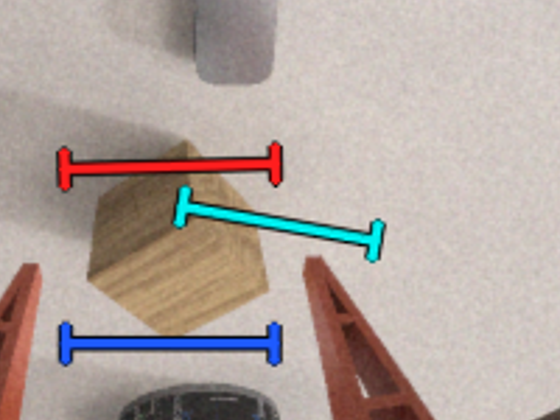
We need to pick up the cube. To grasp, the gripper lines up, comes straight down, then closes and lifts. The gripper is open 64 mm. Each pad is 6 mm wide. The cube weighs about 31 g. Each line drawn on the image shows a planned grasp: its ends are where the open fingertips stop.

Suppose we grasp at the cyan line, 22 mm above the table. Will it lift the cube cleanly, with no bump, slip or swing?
No
